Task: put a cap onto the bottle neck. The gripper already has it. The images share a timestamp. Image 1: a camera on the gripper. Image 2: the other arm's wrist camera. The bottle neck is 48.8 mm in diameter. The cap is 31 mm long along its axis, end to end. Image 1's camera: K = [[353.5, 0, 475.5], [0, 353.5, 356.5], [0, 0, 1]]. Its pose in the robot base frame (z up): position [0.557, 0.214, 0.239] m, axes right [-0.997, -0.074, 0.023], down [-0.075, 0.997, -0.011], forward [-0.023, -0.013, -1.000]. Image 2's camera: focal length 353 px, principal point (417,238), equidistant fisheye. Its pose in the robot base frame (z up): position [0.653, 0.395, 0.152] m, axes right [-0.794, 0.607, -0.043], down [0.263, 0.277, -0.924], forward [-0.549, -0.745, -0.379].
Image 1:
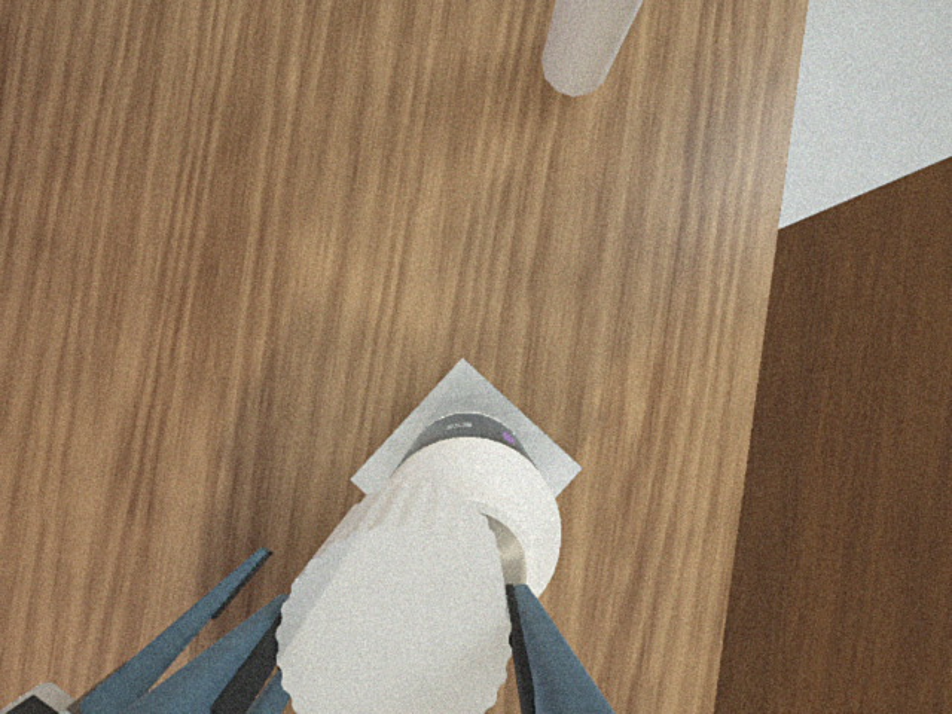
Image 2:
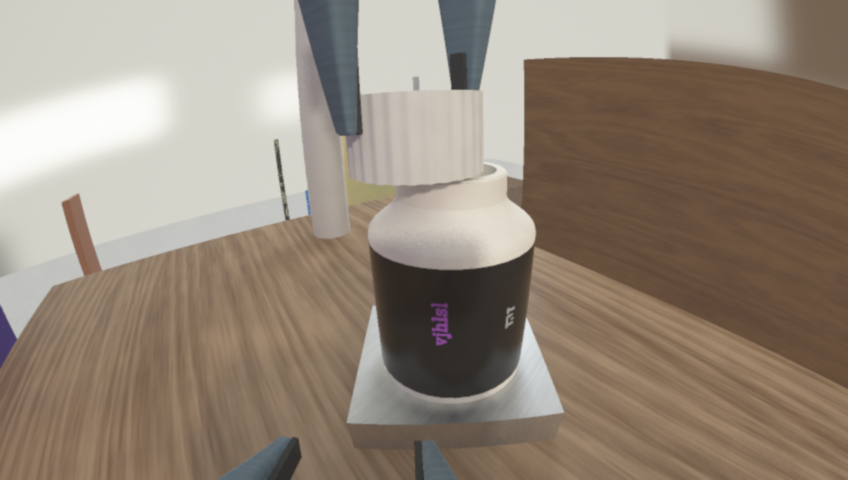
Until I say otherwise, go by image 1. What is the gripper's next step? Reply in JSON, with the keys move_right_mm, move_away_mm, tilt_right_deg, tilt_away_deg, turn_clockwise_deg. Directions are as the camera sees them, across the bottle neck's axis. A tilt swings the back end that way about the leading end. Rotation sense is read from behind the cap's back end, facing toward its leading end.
{"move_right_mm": 16.9, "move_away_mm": 1.6, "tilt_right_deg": 0, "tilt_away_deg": 0, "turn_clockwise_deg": 0}

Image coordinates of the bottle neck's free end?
(466,572)

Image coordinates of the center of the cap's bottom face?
(414,565)

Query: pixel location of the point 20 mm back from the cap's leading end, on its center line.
(403,608)

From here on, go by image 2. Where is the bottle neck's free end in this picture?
(450,169)

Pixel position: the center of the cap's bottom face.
(416,169)

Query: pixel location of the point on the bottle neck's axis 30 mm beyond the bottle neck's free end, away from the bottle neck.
(448,99)

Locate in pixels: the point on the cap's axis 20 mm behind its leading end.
(413,120)

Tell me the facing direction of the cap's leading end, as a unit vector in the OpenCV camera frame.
[0.04, 0.92, 0.38]

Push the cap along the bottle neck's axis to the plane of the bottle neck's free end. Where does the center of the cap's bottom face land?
(416,174)

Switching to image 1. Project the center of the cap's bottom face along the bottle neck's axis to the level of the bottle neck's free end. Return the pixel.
(415,561)
